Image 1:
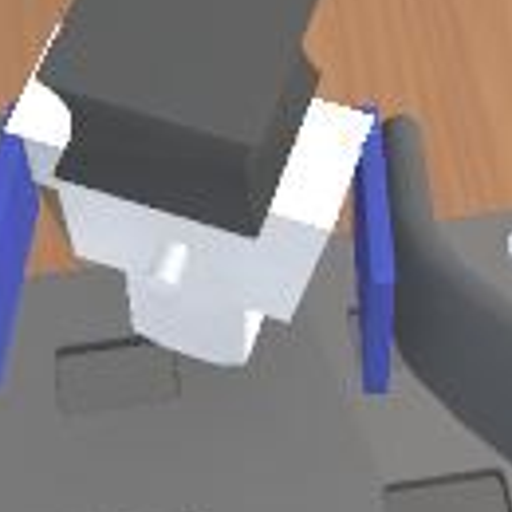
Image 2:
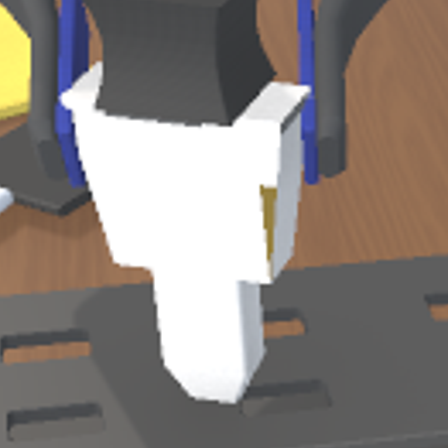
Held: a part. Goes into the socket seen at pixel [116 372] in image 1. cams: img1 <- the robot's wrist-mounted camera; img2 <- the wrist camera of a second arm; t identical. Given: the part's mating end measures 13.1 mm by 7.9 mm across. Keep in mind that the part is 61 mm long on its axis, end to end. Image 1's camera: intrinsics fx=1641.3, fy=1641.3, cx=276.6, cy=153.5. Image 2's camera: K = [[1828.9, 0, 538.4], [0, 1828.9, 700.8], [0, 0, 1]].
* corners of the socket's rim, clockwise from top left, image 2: x=236, y=387, x=323, y=377, x=332, y=406, x=244, y=416
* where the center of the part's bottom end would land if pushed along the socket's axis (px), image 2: x=219, y=408
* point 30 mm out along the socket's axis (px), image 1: x=93, y=242
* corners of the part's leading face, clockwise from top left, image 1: x=177, y=312, x=237, y=332, x=224, y=366, x=163, y=346
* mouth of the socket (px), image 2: x=284, y=396
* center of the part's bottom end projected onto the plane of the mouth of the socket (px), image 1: x=201, y=350
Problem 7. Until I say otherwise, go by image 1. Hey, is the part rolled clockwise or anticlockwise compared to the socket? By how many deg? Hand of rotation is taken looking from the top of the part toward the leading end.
28 degrees clockwise
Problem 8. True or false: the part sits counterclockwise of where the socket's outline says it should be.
False.
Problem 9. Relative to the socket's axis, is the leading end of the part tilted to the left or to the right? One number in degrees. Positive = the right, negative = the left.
0
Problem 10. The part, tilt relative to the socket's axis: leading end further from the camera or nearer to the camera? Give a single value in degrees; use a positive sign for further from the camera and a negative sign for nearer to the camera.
1
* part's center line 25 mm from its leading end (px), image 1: x=195, y=233
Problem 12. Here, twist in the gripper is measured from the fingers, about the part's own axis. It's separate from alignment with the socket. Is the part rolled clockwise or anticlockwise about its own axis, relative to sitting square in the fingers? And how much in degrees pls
18 degrees clockwise
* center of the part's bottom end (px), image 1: x=200, y=339
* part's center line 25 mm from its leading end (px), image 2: x=201, y=236
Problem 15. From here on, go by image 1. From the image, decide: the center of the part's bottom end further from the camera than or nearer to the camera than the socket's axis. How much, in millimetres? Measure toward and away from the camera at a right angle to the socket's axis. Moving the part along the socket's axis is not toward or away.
1 mm further
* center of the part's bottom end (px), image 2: x=218, y=392
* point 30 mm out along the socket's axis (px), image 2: x=272, y=213
